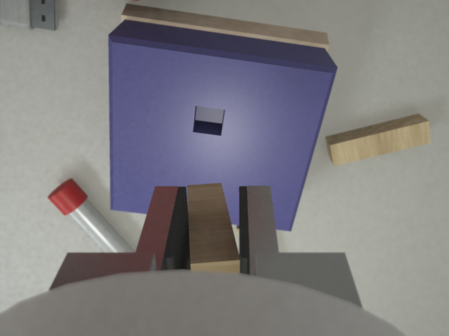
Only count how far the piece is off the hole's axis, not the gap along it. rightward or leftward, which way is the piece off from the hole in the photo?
rightward
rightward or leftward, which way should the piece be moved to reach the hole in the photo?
leftward
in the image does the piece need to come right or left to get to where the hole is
left
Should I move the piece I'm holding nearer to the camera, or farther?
I should move it nearer.
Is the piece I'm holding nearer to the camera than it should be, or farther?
It's farther than it should be.
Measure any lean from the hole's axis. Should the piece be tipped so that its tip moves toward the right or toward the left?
Its tip should move toward the right.
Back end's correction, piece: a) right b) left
b
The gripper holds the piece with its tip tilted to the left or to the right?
The tip is tilted to the left.
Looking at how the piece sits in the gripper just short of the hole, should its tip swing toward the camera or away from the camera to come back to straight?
Its tip should swing 12° toward the camera.
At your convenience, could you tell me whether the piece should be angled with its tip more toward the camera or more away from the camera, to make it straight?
Toward
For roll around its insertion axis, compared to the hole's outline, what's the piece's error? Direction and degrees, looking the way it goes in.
Counterclockwise 9°
